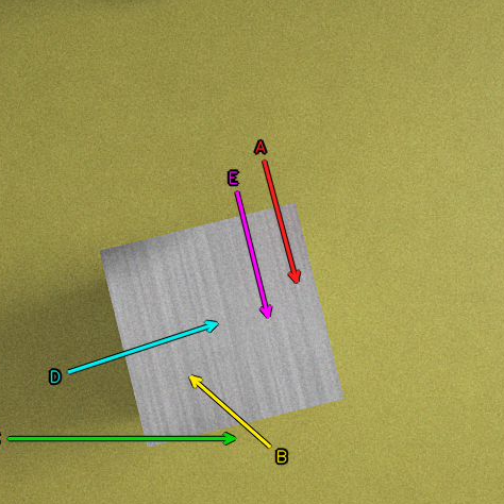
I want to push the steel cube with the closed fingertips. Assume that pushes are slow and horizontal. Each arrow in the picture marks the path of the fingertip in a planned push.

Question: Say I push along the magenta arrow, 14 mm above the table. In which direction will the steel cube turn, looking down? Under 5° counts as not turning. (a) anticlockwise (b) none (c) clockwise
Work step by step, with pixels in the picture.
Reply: The push goes from [237, 192] to [267, 315].
In the picture, it goes mostly down.
The center of mass is at [222, 324].
The push's line passes right of the center of mass.
Pushing down, right of the center of mass, turns it clockwise.
Answer: c
